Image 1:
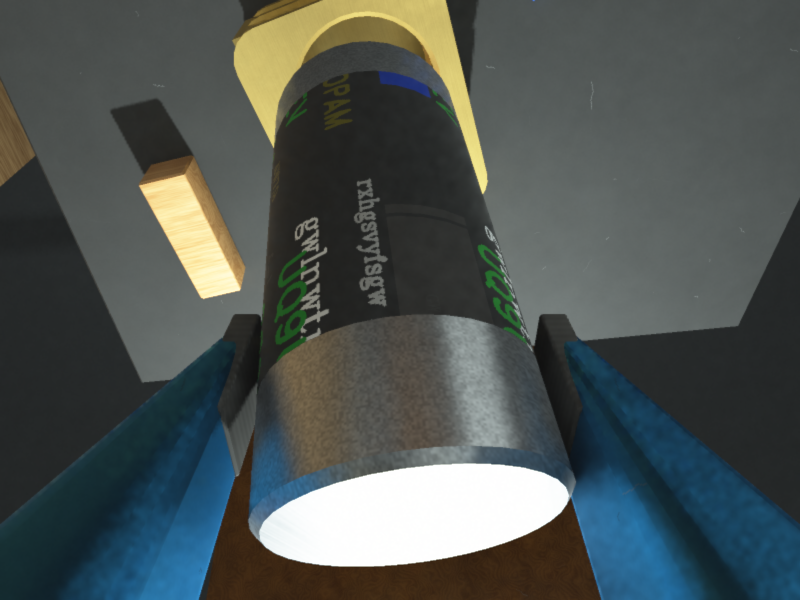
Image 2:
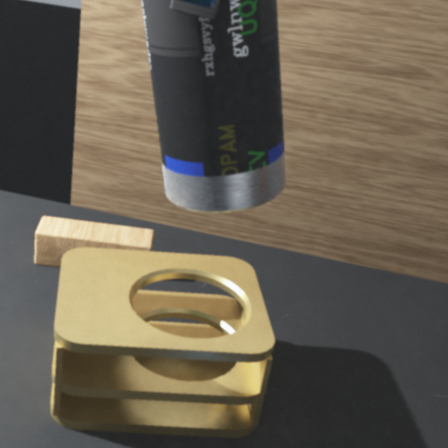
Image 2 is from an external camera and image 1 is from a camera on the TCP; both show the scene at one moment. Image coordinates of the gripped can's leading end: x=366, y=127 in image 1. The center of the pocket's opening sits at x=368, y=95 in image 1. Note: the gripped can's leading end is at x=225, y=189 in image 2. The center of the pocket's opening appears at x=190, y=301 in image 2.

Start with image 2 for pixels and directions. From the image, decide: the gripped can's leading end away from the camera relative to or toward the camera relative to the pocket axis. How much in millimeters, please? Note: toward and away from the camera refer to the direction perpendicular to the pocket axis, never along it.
away, 3 mm
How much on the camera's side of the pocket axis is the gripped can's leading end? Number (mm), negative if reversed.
-3
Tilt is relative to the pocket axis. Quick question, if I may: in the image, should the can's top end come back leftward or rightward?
It should come back 13° rightward.
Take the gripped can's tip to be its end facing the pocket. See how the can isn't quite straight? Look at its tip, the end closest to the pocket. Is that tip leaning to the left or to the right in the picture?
Right
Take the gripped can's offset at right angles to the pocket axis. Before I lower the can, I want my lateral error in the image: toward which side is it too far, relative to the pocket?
The right.
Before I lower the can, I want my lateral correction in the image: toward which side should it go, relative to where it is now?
The left.
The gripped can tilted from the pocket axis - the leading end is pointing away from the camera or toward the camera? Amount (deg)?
toward, 2 deg
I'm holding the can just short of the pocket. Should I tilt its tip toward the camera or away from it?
Away from the camera.
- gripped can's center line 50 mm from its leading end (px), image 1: x=378, y=224
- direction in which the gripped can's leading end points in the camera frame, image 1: [-0.11, -0.77, 0.63]
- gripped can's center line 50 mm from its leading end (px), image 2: x=217, y=96
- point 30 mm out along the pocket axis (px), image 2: x=197, y=255
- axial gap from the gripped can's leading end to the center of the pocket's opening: 70 mm
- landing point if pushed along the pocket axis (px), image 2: x=207, y=300
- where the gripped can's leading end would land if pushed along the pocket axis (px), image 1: x=357, y=75
